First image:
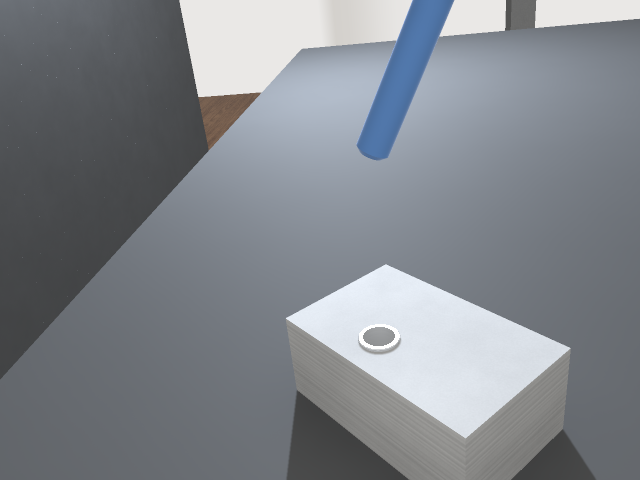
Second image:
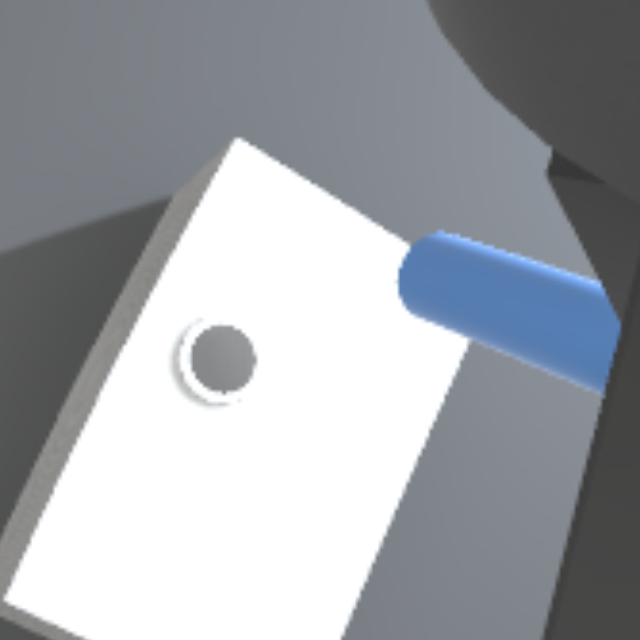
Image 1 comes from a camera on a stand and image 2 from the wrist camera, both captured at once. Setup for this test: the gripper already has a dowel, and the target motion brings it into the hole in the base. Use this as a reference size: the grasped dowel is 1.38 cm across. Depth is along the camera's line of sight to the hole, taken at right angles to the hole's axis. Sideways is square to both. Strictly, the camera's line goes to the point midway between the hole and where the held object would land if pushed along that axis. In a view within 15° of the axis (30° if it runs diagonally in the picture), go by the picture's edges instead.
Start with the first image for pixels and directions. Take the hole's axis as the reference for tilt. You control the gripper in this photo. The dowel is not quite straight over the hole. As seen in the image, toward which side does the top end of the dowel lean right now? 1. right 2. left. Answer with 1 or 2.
1

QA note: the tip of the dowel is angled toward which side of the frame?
Left

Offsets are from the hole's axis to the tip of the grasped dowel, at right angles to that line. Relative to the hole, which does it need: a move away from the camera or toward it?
toward

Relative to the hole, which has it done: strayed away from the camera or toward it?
away

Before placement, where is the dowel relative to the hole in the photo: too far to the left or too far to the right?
It's too far to the right.

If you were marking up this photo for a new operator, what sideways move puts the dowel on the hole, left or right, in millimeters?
Left, 2 mm
